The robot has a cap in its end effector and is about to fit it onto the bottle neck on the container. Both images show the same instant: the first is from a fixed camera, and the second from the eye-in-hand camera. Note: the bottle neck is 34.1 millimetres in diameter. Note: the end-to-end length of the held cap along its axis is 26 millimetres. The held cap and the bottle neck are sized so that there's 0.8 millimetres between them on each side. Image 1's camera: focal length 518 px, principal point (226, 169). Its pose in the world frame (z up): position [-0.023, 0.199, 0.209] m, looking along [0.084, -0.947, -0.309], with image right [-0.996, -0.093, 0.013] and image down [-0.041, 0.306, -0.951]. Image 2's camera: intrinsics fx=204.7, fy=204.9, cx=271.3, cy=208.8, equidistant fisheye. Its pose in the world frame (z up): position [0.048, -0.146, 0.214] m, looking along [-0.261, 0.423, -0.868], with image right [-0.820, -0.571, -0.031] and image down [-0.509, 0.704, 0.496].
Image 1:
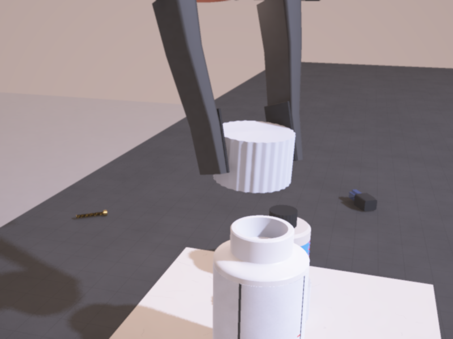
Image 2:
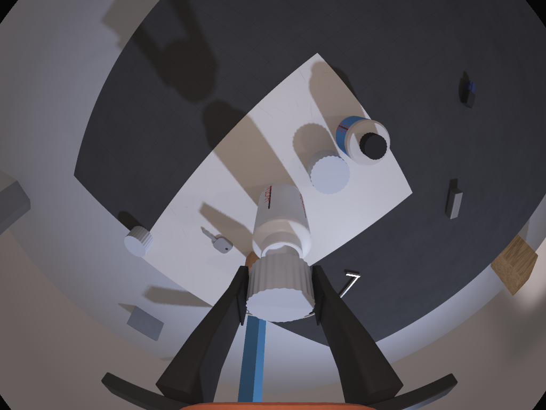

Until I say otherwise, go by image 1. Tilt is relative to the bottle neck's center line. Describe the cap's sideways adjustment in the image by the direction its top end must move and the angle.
Left, 2°
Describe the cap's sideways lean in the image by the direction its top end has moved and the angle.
Right, 2°
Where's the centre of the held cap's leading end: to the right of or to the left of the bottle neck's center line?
Left
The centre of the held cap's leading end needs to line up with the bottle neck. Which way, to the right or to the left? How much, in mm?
Right, 6.4 mm
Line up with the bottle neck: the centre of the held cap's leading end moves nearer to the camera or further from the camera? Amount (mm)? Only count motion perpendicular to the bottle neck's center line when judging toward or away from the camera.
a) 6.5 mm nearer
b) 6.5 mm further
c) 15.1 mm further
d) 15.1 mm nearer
a
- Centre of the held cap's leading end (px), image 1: (251, 178)
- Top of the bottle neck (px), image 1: (262, 227)
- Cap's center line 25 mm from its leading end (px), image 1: (255, 133)
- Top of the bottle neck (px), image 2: (282, 258)
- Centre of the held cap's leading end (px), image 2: (280, 274)
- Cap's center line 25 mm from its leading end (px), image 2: (280, 305)
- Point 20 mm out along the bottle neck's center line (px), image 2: (282, 276)
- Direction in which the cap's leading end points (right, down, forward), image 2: [0.02, -0.54, 0.84]
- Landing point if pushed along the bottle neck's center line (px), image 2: (280, 249)
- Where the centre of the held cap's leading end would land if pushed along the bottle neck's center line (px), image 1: (250, 222)
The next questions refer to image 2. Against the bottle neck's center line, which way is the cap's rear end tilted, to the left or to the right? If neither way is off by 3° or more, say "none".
none
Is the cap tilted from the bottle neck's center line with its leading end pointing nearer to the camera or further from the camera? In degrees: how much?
Nearer, 3°
